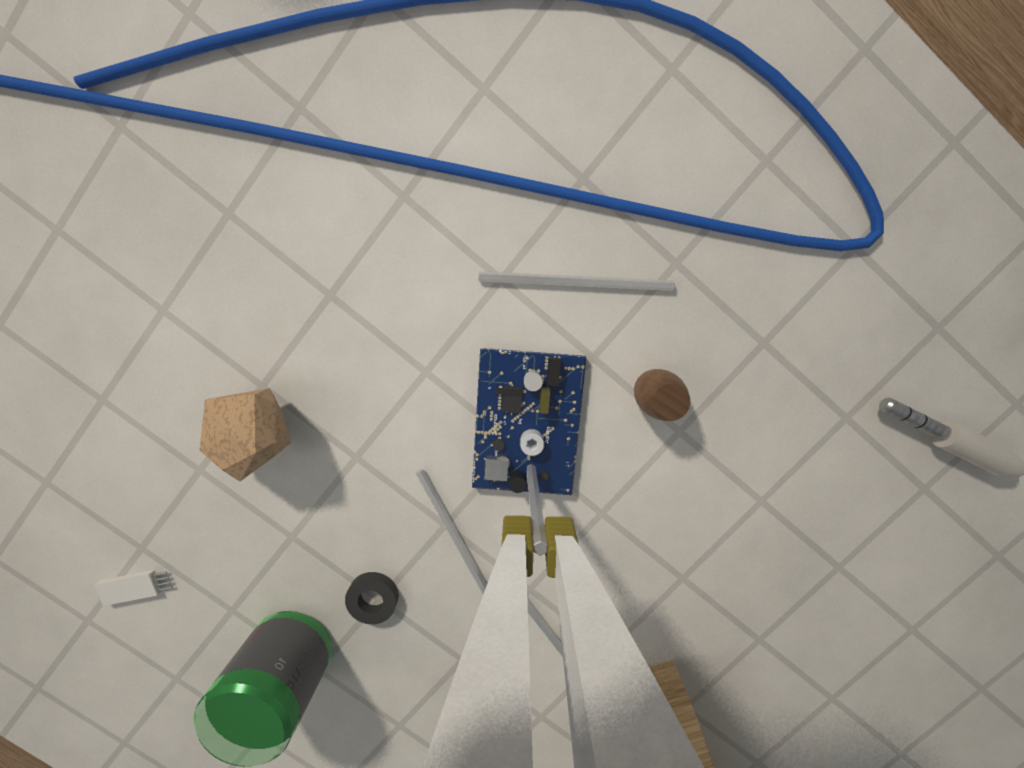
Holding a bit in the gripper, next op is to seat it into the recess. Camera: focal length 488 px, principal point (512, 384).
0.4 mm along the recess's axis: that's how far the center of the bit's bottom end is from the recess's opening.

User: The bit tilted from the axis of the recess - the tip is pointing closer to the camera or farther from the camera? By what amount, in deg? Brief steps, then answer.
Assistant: If it were straight, the bit would be seen about 22° from end-on
It's seen about 15° from end-on
Its tail end leans 22 - 15 = 7° closer to the camera, so its tip points farther from the camera
So: farther, 7°
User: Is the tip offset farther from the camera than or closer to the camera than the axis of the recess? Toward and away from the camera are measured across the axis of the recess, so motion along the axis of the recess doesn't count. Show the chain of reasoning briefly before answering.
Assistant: Tip at (530, 468), recess at (532, 444)
Gap along the axis ≈ 0.4 mm
Pushed straight in, it lands at (530, 468)
Its miss has a component of 23.5 px farther from the camera
Scale that way ≈ 2.32 px/mm
Offset = 23.5 / 2.32 = 10.1 mm
So: farther
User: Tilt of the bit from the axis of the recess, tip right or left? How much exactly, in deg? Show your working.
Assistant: Tip at (530, 468)
50 mm back along its center line: (535, 510)
If it were straight, that would be at (534, 528)
The difference has a component of 2.4 px right
At about 3.23 px/mm, that's 2.4 / 3.23 = 0.7 mm
Its tail end leans asin(0.7 / 50) = 1° that way, so its tip points left
So: left, 1°
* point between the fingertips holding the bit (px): (537, 529)
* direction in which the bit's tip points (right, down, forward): [0.01, -0.09, 1.00]
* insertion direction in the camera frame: [0.01, -0.20, 0.98]
